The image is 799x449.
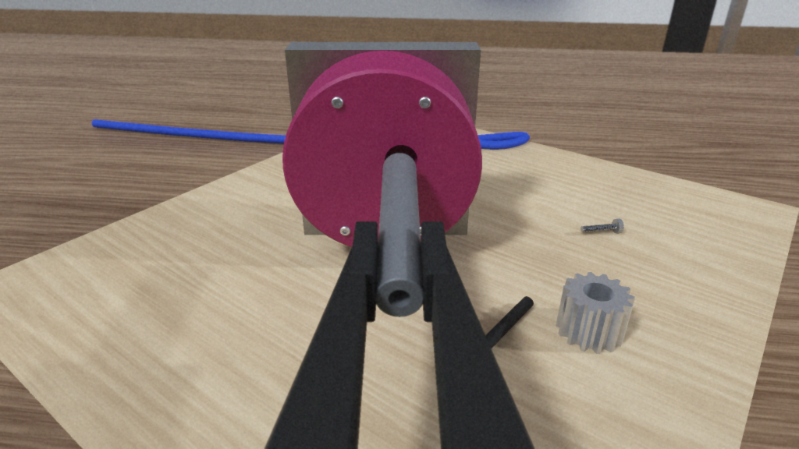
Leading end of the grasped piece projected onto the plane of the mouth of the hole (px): (399, 161)
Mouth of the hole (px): (401, 160)
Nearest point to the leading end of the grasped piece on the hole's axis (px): (401, 167)

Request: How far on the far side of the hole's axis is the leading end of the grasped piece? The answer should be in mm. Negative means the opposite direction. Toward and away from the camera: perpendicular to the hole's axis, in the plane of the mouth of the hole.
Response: 1
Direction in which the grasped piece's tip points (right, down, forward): [0.00, -0.51, 0.86]

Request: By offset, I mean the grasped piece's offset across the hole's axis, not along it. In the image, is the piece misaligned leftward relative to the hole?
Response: Yes

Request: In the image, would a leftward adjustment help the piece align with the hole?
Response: No
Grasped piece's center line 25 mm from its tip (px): (399, 198)
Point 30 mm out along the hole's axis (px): (401, 195)
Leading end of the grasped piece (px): (399, 168)
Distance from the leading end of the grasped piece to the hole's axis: 1 mm
